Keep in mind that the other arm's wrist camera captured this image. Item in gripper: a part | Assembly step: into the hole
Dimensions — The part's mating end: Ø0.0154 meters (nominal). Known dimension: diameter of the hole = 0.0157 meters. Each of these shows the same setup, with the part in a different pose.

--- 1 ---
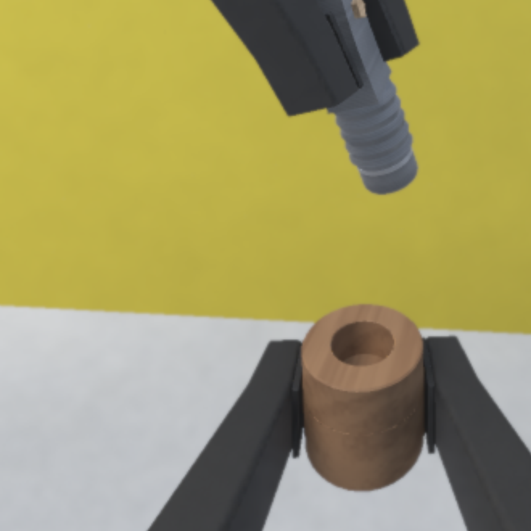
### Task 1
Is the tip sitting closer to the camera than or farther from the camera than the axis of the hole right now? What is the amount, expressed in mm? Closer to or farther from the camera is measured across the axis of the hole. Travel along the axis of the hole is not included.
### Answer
Farther, 13 mm

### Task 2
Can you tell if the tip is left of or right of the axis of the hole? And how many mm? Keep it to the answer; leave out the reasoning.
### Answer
Right, 8 mm

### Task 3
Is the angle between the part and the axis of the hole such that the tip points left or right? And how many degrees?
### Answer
Right, 16 degrees

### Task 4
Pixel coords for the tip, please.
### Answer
(391,176)

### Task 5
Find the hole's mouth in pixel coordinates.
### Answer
(362,341)

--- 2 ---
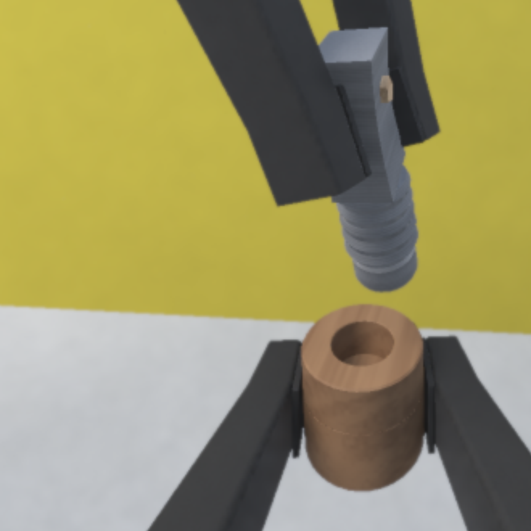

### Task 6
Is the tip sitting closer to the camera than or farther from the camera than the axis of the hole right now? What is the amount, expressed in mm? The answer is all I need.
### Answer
Closer, 2 mm

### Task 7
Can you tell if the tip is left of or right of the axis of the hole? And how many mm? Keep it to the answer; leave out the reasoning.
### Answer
Right, 6 mm

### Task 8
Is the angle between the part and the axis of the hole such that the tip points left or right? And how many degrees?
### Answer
Right, 7 degrees

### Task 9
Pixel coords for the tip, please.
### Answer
(386,267)

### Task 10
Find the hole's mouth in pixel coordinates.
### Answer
(362,341)

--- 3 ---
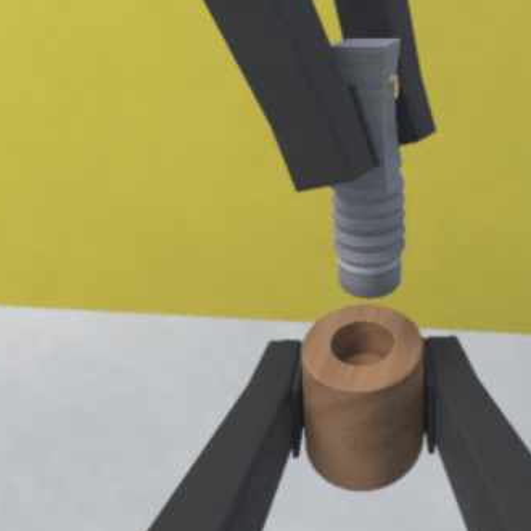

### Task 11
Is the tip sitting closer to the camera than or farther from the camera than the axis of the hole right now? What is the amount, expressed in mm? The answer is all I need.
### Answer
Closer, 1 mm

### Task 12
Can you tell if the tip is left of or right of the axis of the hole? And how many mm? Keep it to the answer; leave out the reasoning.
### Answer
Right, 2 mm

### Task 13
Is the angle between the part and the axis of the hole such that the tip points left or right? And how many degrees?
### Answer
0 degrees

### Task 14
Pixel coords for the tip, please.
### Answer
(370,280)

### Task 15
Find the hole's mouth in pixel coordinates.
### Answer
(362,341)

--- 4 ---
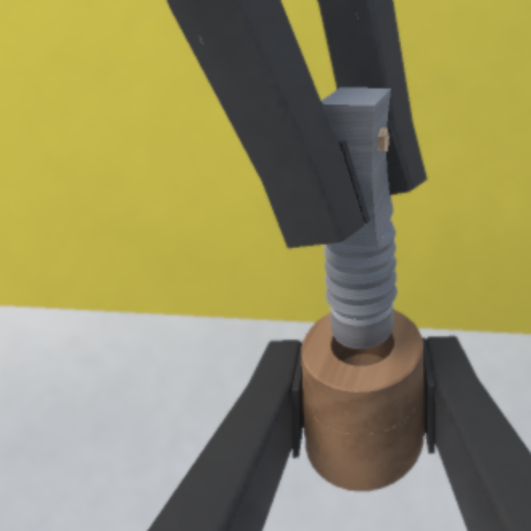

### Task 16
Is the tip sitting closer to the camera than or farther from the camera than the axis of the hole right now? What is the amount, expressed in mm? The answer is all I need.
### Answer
0 mm

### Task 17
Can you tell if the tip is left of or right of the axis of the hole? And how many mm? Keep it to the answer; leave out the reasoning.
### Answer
0 mm

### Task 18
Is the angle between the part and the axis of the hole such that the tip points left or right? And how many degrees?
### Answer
0 degrees

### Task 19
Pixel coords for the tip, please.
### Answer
(362,327)

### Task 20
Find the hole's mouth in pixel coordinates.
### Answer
(362,341)

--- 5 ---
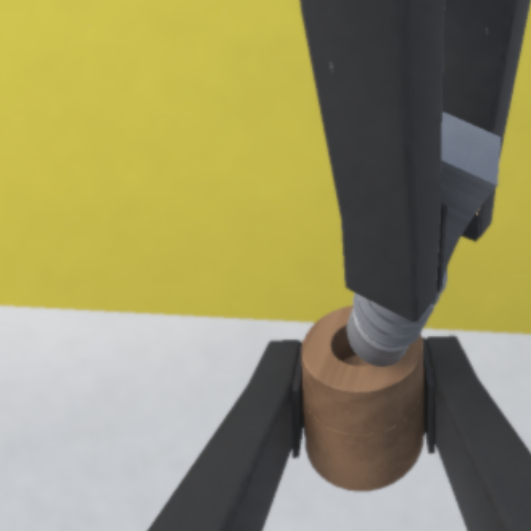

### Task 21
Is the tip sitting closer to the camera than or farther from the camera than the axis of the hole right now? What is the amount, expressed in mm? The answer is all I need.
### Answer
Closer, 3 mm

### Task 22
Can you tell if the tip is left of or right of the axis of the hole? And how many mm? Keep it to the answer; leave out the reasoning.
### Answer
Right, 3 mm

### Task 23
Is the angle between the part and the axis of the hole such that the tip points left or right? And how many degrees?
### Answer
Left, 19 degrees

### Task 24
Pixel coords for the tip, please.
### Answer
(376,335)

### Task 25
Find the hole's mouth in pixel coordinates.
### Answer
(362,341)

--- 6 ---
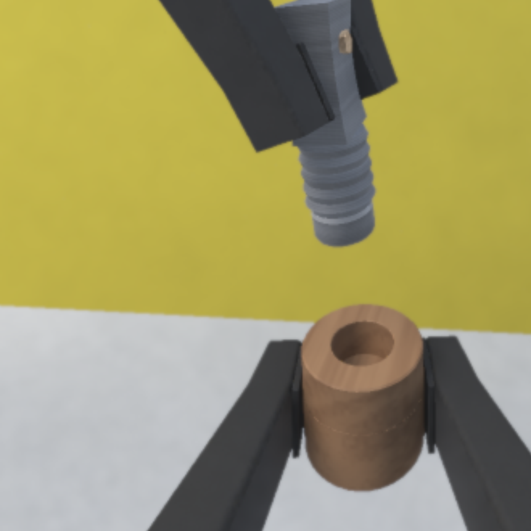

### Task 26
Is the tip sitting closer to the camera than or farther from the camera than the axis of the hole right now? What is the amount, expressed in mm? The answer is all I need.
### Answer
Farther, 4 mm

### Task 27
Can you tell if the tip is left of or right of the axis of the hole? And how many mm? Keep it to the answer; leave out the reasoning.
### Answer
Left, 4 mm

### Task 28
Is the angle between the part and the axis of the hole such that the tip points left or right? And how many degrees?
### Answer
Right, 6 degrees

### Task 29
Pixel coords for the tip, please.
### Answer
(345,229)

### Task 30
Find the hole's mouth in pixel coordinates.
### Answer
(362,341)

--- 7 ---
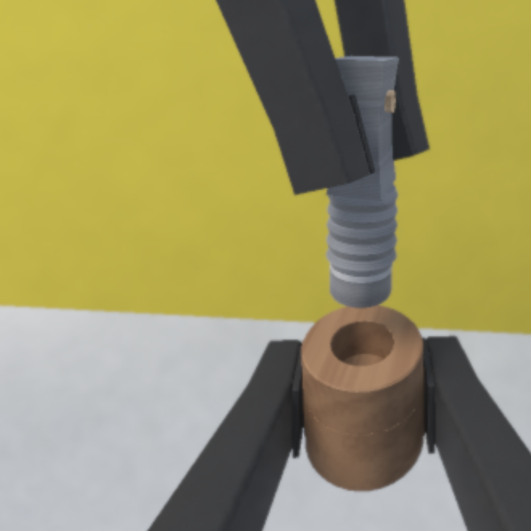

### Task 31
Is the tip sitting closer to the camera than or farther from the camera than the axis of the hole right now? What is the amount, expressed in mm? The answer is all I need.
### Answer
Farther, 2 mm

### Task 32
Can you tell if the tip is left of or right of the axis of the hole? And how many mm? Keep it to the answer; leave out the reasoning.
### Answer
0 mm

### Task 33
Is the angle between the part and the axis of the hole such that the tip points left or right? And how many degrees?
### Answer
Left, 3 degrees

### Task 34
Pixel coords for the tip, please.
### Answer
(360,291)

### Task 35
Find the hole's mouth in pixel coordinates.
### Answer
(362,341)

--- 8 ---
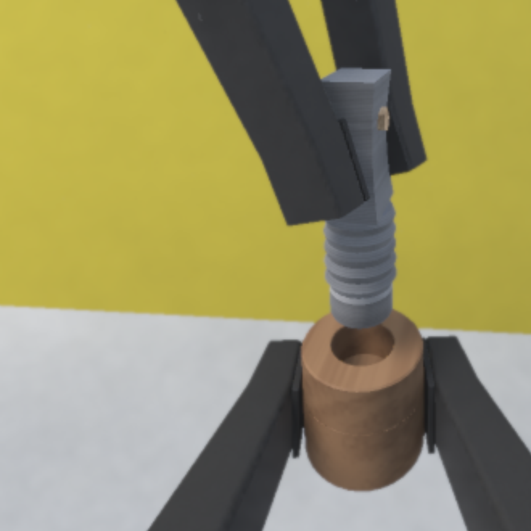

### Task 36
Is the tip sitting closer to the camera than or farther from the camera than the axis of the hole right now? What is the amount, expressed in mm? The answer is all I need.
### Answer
0 mm

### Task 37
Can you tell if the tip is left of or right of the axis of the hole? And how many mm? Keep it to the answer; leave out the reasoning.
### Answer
0 mm

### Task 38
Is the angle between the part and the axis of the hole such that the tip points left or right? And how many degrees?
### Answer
0 degrees

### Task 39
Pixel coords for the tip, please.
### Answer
(361,308)

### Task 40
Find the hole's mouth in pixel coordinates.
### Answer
(362,341)
